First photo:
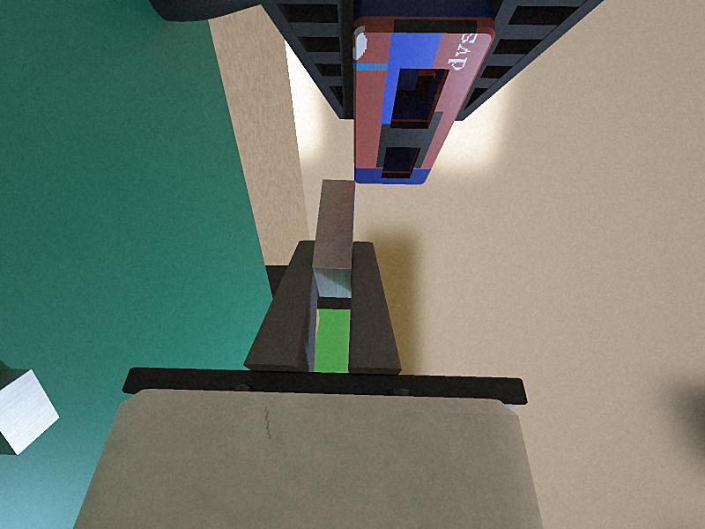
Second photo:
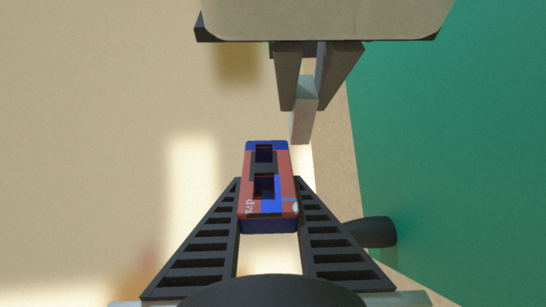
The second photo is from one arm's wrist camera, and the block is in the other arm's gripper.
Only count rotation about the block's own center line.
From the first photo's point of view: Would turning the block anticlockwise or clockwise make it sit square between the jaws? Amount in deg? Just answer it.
0.1° anticlockwise
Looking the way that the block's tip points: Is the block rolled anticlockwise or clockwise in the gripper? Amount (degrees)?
0.1° clockwise
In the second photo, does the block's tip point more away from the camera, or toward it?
away
